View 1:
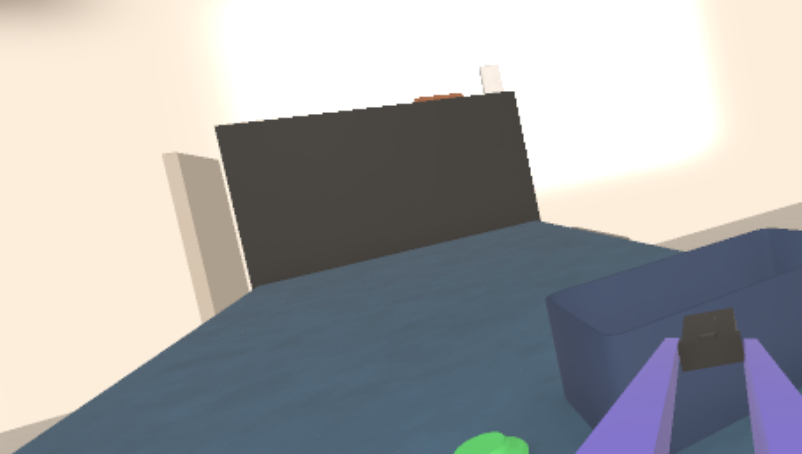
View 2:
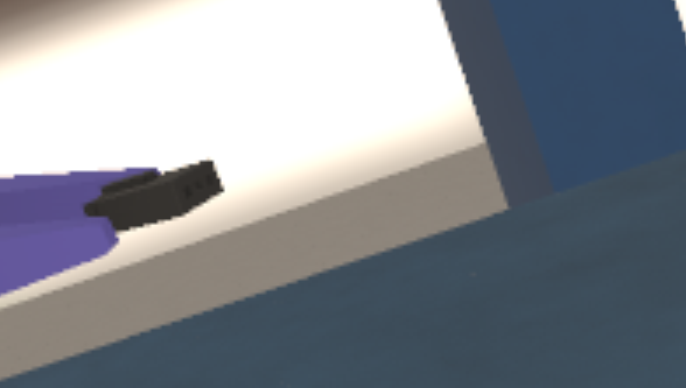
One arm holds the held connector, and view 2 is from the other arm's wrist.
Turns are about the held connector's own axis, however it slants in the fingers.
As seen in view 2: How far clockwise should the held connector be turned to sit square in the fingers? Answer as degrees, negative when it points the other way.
-11
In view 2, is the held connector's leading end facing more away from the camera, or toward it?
toward
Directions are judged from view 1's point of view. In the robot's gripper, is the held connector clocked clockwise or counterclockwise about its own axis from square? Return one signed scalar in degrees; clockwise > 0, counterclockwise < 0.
-11
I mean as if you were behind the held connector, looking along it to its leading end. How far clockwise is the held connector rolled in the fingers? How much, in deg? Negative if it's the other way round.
-11
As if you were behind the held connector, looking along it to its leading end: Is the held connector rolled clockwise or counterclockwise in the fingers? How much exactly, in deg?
counterclockwise, 11 degrees
